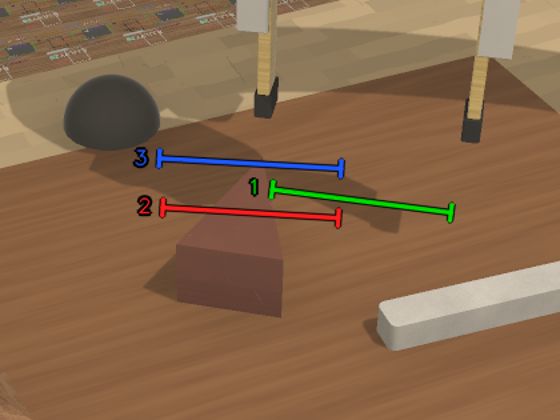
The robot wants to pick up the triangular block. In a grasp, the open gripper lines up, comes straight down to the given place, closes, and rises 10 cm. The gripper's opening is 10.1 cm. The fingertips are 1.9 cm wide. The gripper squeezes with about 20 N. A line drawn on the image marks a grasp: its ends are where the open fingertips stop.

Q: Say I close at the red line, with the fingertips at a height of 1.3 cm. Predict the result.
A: It's held firmly, and lifts cleanly.
